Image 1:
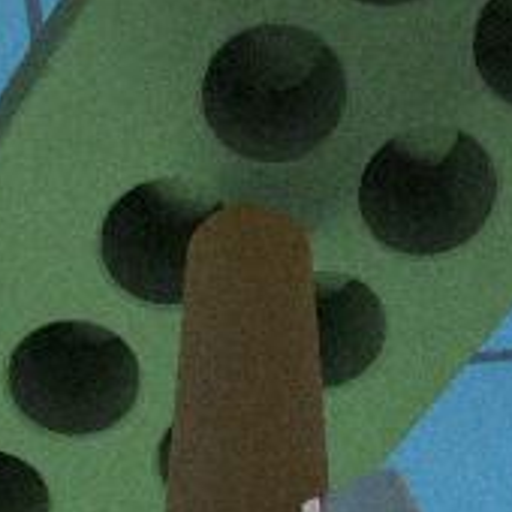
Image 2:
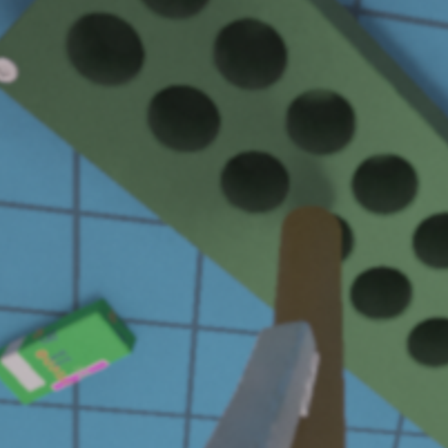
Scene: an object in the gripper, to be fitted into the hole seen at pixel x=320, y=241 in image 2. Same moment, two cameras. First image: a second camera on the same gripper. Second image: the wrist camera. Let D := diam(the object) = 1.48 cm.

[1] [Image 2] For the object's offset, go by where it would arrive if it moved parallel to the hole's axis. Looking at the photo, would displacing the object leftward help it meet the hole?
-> No

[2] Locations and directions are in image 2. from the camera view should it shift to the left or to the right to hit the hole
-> to the right

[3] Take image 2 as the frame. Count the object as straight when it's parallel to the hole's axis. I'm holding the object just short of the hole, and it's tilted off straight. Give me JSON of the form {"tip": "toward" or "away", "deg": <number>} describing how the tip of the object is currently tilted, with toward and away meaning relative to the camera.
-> {"tip": "toward", "deg": 3}

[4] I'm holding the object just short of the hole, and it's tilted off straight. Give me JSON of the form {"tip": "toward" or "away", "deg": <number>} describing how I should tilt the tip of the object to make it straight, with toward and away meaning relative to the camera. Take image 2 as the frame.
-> {"tip": "away", "deg": 3}

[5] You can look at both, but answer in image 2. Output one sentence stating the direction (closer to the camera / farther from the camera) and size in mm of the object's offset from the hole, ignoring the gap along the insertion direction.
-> The object is 10 mm closer to the camera.

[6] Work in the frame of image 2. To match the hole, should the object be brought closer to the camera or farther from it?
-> Farther

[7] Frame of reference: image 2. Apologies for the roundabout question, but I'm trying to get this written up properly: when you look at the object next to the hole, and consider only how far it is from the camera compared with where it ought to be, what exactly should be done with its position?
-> Move it farther from the camera
